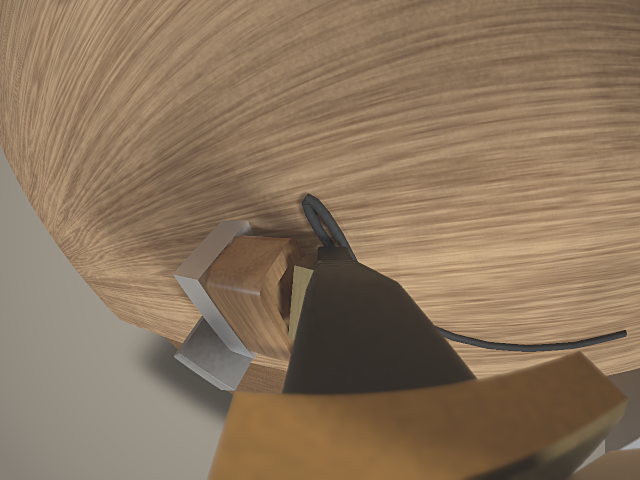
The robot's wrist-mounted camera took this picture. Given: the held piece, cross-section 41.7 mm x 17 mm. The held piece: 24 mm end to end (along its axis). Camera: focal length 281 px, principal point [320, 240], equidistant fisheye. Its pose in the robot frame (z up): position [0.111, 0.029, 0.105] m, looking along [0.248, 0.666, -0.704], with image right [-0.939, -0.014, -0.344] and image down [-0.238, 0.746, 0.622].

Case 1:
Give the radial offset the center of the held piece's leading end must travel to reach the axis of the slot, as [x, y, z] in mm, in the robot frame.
[-2.0, 8.0, 2.2]
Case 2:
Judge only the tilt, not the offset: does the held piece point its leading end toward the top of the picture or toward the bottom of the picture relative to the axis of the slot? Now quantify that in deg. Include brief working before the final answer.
Leading end at [297, 297]
10 mm back along its center line: [316, 302]
If it were straight, that would be at [315, 299]
The difference has a component of 2.3 px toward the bottom of the picture
At about 2.02 px/mm, that's 2.3 / 2.02 = 1.1 mm
Its tail end leans asin(1.1 / 10) = 6° that way, so its leading end points toward the top of the picture
=> 6° up
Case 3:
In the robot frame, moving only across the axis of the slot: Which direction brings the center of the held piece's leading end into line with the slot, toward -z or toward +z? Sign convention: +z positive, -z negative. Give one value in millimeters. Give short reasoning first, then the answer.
Move toward the bottom of the picture ≈ 6.5 mm, along [-0.14, 0.56, 0.82]
Move away from the viewer ≈ 5.5 mm, along [-0.19, 0.79, -0.58]
z: 6.5 × 0.82 + 5.5 × -0.58 = 2.1 mm
=> 2.1
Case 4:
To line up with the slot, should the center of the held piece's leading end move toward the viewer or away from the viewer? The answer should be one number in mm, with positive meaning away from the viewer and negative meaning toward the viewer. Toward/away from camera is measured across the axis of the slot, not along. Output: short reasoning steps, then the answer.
Leading end at [297, 297], slot at [292, 308]
Gap along the axis ≈ 4.7 mm
Pushed straight in, it lands at [289, 295]
Its miss has a component of 4.9 px toward the viewer
Scale that way ≈ 0.9 px/mm
Offset = 4.9 / 0.9 = 5.4 mm
=> 5.4
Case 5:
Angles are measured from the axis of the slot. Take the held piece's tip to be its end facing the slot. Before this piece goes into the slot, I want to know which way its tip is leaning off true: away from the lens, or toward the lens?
Toward the lens
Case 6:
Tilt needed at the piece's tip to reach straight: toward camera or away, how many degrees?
Away, 10°
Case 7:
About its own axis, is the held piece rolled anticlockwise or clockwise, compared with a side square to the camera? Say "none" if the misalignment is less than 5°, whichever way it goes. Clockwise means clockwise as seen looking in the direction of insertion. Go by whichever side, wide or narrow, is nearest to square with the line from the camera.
Anticlockwise
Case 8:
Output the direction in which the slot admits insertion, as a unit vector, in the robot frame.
[0.97, 0.24, 0.00]
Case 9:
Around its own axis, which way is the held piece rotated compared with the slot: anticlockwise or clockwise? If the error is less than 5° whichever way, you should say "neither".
Clockwise
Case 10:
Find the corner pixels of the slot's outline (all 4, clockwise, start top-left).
[288, 265], [309, 318], [296, 345], [270, 295]
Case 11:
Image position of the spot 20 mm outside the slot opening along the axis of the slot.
[327, 315]
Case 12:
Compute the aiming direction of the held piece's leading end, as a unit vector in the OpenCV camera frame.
[-0.94, -0.21, 0.27]
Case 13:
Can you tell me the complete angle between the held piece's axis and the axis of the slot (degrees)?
12
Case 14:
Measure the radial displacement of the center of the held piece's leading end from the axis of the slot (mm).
8.5
